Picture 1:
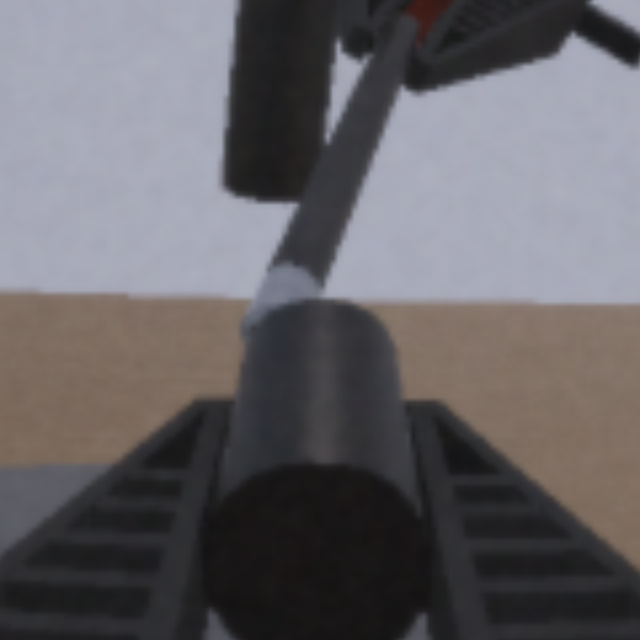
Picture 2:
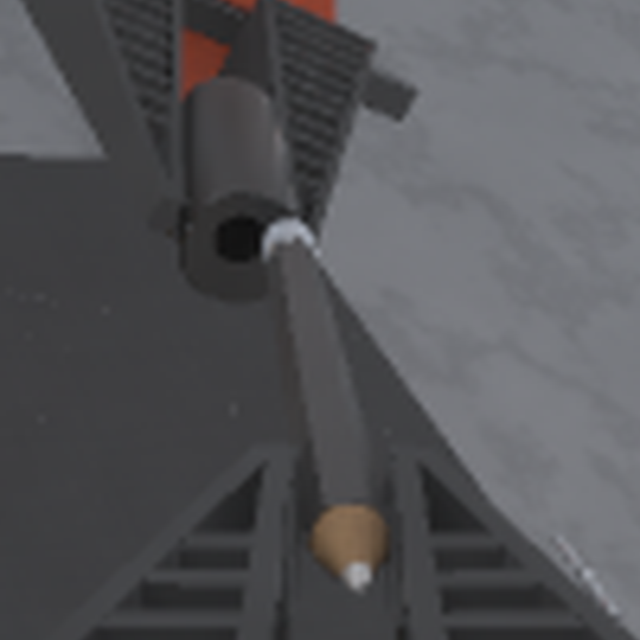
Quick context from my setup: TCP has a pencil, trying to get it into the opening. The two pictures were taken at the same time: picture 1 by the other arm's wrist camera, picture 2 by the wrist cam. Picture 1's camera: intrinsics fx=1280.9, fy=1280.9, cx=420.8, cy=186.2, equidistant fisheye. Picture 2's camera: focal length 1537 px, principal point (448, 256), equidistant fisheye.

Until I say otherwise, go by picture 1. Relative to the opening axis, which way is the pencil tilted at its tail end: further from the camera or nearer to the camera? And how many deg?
nearer, 14°
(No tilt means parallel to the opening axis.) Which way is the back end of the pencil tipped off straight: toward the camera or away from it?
The back end is tipped toward the camera.
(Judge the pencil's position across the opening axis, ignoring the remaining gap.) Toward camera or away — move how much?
3 mm away from the camera.
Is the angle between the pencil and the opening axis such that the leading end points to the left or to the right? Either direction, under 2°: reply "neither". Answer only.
left
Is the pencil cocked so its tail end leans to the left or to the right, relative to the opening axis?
right
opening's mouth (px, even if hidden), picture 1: (328, 368)
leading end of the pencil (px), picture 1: (269, 340)
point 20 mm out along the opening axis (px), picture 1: (328, 313)
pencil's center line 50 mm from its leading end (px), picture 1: (346, 159)
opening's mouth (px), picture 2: (239, 239)
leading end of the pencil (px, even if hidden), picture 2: (288, 242)
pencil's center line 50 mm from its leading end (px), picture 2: (306, 333)
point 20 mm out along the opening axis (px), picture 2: (250, 309)
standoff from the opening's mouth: 1 mm
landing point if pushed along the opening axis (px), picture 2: (287, 239)
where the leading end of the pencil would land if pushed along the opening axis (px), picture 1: (269, 342)
